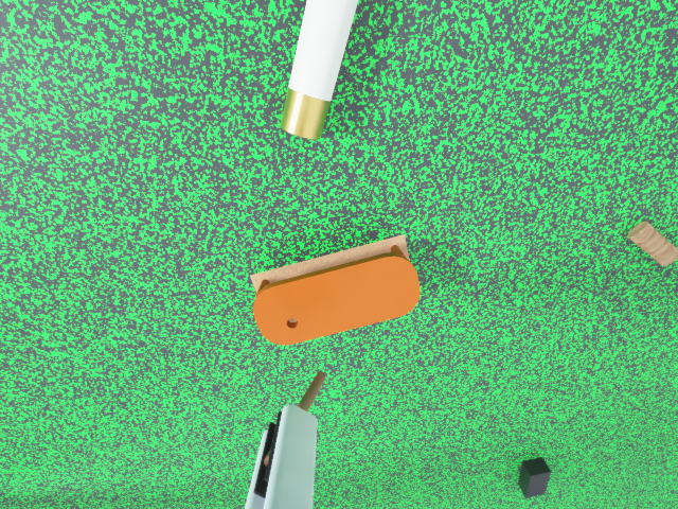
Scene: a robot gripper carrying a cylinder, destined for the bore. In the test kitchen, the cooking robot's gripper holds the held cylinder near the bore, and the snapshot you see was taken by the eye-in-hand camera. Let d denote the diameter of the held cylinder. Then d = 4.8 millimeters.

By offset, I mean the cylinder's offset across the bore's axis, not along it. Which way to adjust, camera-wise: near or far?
Near.

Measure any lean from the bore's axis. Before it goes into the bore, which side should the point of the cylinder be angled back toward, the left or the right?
It should be angled back toward the left.

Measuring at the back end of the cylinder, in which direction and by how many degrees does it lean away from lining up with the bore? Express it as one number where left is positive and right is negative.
+17°

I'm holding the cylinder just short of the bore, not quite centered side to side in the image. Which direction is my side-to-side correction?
Leftward.

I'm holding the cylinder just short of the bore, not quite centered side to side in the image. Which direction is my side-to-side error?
Rightward.

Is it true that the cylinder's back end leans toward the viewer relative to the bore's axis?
Yes

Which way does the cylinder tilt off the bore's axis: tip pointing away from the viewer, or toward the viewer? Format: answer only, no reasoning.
Away
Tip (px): (321, 376)
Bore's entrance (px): (292, 323)
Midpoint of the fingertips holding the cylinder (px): (290, 425)
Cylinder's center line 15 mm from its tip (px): (311, 393)
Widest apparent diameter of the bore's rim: 11 px
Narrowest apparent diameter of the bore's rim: 10 px
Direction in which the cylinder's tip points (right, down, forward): [0.23, -0.13, 0.96]
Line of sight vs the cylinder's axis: 31°
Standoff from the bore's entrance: 29.9 mm
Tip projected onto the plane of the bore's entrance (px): (320, 340)
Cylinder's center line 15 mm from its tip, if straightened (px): (321, 399)
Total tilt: 19°
